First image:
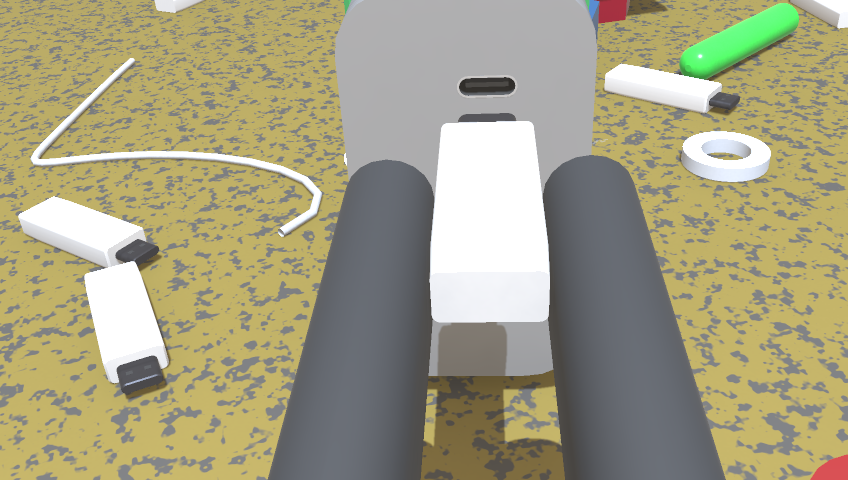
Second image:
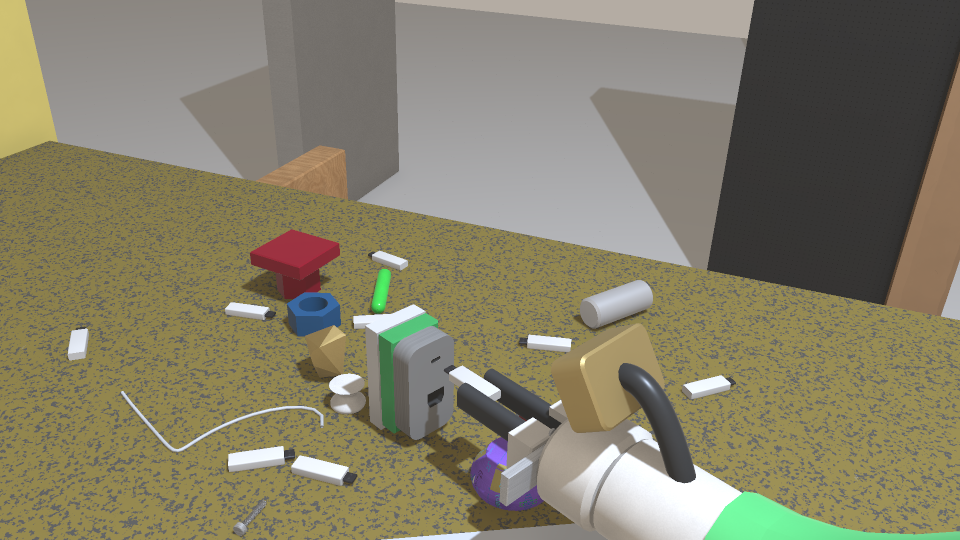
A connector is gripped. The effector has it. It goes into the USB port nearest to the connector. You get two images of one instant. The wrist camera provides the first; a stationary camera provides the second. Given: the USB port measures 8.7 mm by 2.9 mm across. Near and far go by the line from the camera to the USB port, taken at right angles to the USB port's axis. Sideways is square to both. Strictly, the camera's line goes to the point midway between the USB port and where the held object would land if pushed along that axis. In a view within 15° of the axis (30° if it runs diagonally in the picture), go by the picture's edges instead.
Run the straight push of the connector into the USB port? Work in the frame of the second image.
Yes. It's lined up and straight, so slide it straight in.
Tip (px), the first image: (487, 120)
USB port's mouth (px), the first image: (487, 86)
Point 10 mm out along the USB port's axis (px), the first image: (487, 112)
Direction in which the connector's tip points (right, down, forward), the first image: [0.06, -0.54, 0.84]
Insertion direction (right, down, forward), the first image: [0.06, -0.54, 0.84]
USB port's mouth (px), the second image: (435, 359)
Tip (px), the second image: (448, 368)
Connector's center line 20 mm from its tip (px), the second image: (469, 381)
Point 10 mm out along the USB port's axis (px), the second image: (445, 366)
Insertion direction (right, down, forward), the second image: [-0.69, -0.35, 0.63]
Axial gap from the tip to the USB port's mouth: 12.5 mm
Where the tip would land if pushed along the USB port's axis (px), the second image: (435, 359)
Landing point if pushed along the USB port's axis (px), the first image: (486, 87)
